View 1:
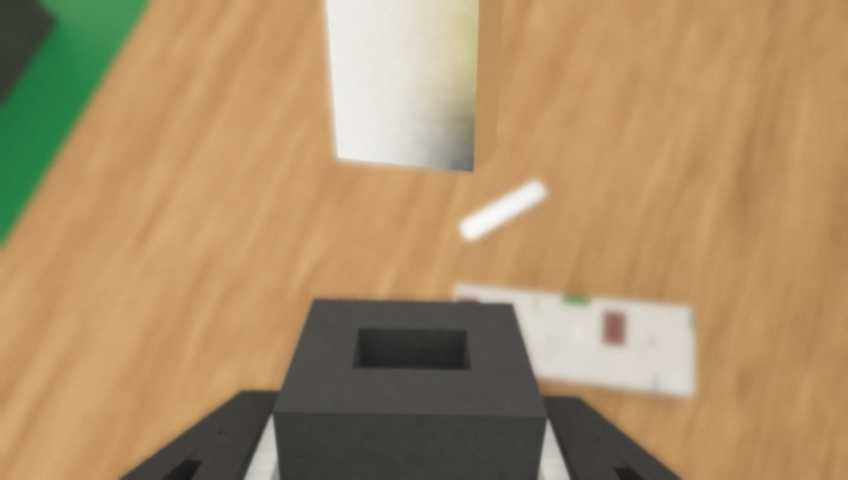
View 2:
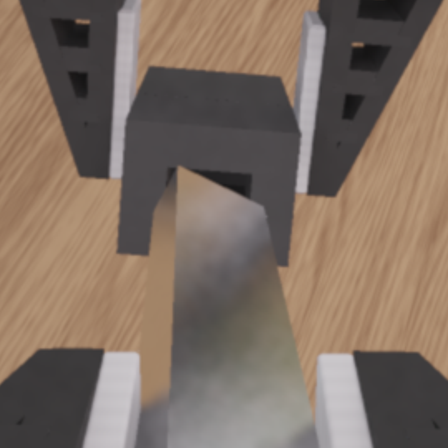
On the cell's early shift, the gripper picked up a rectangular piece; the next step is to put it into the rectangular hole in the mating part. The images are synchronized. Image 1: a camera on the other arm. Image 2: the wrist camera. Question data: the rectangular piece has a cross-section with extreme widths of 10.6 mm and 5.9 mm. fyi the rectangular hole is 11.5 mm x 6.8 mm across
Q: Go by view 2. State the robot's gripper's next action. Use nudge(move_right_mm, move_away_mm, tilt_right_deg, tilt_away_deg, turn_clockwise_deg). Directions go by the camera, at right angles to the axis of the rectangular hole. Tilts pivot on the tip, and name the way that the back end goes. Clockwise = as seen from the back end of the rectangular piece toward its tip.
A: nudge(-0.2, 5.6, -2, -1, -23)
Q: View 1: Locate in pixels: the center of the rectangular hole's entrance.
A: [412, 347]
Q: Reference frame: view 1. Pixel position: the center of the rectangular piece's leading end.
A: [418, 155]
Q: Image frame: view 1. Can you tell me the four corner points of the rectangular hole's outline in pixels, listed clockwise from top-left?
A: [359, 327], [466, 330], [471, 370], [351, 368]
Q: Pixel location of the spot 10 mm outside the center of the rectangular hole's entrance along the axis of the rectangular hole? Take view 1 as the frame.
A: [414, 260]
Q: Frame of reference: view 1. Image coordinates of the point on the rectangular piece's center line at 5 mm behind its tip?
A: [417, 87]
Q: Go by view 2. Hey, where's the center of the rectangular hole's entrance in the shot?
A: [208, 194]
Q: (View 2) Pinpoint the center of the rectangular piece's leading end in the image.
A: [208, 208]
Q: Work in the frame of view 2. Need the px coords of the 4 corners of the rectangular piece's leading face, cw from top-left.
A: [178, 165], [263, 206], [238, 251], [154, 211]
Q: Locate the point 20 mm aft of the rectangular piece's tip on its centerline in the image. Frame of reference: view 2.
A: [213, 288]
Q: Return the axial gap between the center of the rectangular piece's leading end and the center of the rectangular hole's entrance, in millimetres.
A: 21.7
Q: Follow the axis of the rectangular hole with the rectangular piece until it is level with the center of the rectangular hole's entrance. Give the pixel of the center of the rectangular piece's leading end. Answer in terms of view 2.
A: [210, 155]
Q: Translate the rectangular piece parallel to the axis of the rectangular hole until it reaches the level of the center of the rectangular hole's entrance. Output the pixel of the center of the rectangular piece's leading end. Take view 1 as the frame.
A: [412, 384]
